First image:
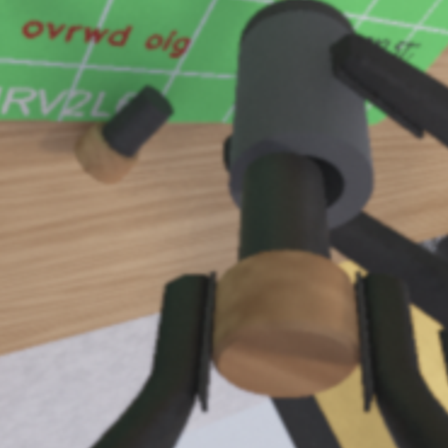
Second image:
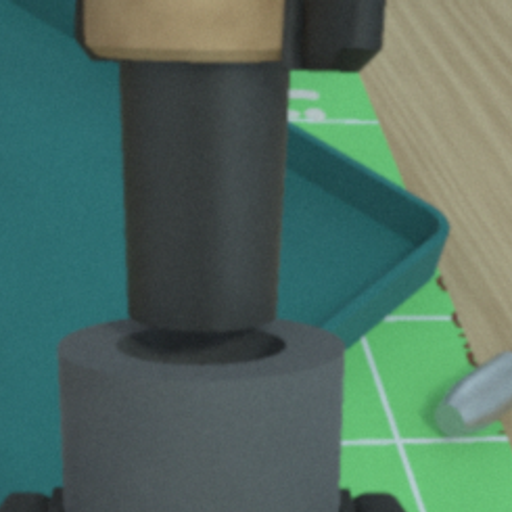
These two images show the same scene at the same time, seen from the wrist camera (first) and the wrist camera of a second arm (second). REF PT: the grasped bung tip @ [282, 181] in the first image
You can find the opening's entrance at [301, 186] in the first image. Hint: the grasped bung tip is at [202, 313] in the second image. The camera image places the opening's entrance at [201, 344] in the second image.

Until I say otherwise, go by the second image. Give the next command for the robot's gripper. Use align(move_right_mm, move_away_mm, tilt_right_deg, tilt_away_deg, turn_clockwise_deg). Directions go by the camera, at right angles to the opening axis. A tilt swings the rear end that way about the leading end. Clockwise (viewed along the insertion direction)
align(-0.1, -5.0, -1, 1, 0)
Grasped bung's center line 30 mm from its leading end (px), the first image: [285, 315]
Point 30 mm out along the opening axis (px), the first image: [303, 317]
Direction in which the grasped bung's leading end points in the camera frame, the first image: [-0.02, -0.76, 0.65]
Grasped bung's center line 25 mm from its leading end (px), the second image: [205, 52]
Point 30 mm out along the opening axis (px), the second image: [201, 18]
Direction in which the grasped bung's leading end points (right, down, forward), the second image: [-0.01, 0.92, 0.40]
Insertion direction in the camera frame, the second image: [0.00, 0.92, 0.38]
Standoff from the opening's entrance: 2.0 mm
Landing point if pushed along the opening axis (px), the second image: [202, 332]
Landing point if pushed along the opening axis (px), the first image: [282, 173]
